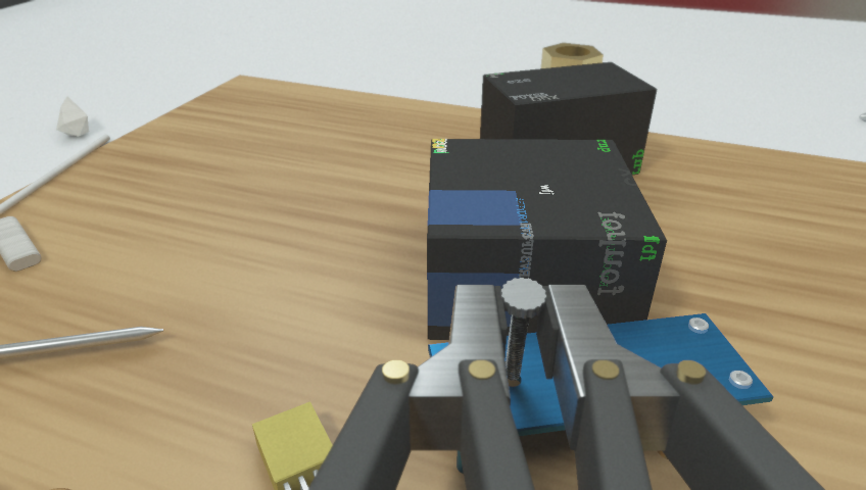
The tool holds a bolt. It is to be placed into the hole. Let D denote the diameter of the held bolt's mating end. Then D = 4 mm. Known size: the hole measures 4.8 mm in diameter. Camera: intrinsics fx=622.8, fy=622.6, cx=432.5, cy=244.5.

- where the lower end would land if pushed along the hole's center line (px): (511, 379)
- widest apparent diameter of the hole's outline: 20 px
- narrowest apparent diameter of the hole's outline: 14 px
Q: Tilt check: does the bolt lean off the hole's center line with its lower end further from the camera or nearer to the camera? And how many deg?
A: further, 7 deg
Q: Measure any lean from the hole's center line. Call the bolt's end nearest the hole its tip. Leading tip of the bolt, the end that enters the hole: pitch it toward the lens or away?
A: Toward the lens
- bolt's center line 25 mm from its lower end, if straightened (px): (520, 293)
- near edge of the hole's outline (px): (510, 386)
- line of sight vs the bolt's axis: 38 deg
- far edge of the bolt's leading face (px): (512, 367)
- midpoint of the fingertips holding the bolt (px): (518, 310)
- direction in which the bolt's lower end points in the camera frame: [0.00, 0.75, 0.66]
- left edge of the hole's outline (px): (501, 378)
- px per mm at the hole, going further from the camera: 3.0
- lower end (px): (512, 374)
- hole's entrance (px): (511, 379)
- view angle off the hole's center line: 44 deg
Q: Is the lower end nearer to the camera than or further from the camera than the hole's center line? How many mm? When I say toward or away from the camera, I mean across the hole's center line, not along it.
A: 0.0 mm
